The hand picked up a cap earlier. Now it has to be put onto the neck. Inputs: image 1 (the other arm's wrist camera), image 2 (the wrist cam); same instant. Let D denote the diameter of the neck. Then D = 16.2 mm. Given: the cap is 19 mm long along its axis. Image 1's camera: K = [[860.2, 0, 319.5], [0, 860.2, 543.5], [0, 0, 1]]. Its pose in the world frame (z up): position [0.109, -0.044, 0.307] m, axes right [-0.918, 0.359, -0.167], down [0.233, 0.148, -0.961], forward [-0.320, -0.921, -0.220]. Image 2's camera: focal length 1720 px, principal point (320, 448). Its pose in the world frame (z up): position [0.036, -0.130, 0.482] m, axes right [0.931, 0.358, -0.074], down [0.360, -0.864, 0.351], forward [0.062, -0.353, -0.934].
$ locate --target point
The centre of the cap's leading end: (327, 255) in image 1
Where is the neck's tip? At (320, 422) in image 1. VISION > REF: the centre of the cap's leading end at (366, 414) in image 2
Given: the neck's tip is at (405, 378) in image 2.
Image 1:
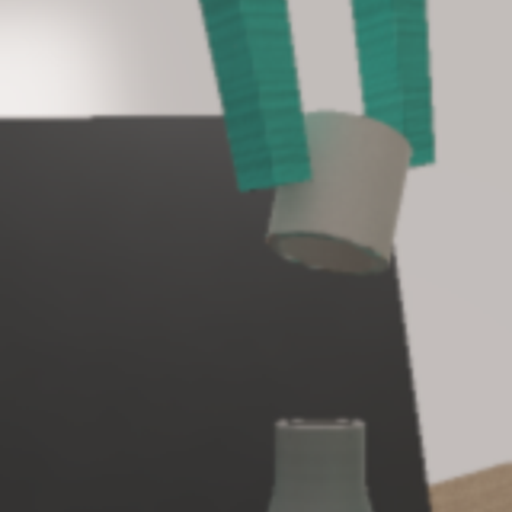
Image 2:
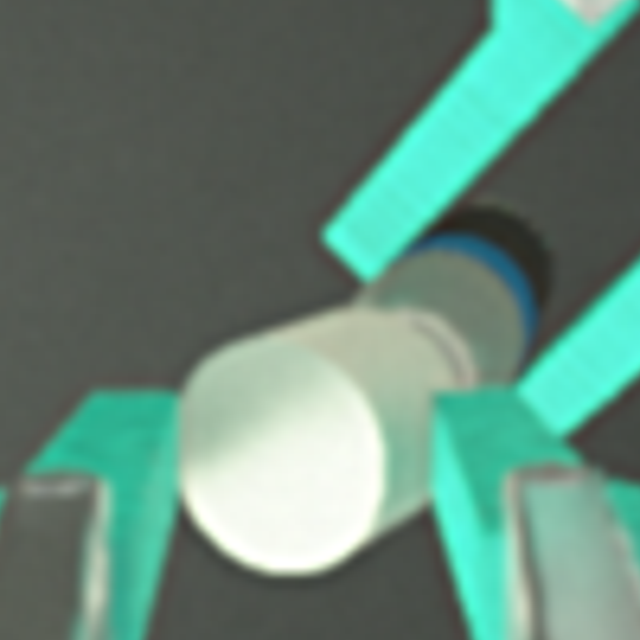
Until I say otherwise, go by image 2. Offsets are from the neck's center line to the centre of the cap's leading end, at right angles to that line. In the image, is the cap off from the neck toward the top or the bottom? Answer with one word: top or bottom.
top
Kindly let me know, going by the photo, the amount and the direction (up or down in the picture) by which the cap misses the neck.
Up, 2 mm
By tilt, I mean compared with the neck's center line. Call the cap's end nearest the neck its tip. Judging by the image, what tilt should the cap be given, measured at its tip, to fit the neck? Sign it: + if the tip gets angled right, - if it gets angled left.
-16°
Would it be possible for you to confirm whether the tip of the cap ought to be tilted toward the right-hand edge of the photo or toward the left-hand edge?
It ought to be tilted toward the left-hand edge.
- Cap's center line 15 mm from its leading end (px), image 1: (344, 167)
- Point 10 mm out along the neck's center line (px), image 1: (320, 365)
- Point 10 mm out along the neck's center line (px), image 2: (392, 396)
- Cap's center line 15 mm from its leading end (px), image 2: (296, 446)
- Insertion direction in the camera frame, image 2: [0.19, -0.23, 0.95]
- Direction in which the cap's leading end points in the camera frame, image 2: [0.45, -0.21, 0.87]
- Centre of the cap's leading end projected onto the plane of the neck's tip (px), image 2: (408, 360)
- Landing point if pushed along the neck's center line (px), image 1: (327, 423)
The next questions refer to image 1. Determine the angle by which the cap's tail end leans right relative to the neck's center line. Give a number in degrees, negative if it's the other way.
11
